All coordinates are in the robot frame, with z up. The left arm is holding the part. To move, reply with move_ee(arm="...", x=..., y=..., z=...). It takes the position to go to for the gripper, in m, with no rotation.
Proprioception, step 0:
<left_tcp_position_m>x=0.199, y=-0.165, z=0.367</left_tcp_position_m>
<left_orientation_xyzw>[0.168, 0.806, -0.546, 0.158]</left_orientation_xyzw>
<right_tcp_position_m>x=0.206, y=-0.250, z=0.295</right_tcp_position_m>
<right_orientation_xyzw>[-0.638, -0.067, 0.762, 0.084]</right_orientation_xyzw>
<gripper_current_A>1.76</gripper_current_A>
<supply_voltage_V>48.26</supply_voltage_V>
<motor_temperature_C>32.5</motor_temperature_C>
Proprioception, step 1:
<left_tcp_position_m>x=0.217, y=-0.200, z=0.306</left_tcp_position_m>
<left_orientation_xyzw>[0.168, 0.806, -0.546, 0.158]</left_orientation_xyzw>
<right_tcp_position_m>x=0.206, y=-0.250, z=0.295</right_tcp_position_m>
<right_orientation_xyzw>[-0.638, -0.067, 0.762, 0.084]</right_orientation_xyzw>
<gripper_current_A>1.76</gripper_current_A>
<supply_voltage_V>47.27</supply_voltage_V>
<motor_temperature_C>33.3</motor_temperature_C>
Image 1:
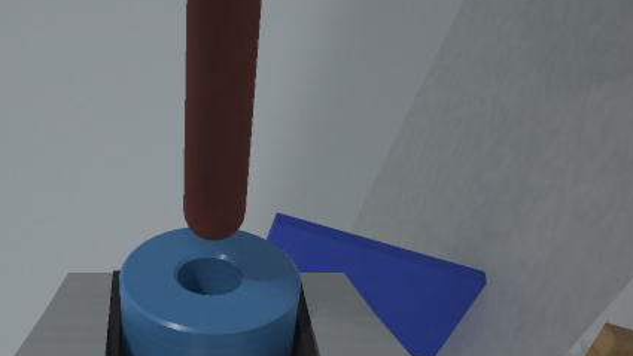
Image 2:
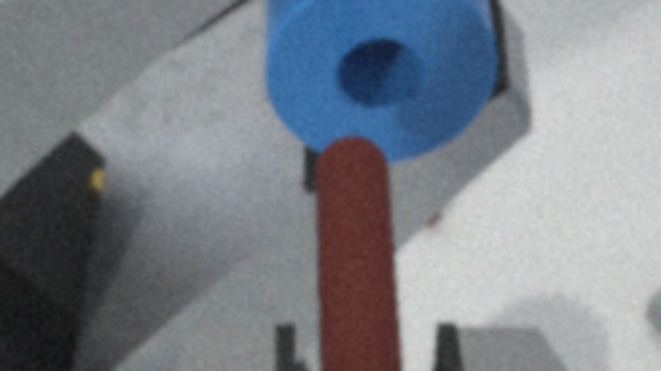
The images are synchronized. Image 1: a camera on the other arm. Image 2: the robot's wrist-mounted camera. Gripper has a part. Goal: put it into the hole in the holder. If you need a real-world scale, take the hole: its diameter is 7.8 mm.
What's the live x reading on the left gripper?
0.217 m
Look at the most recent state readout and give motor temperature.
33.3 C
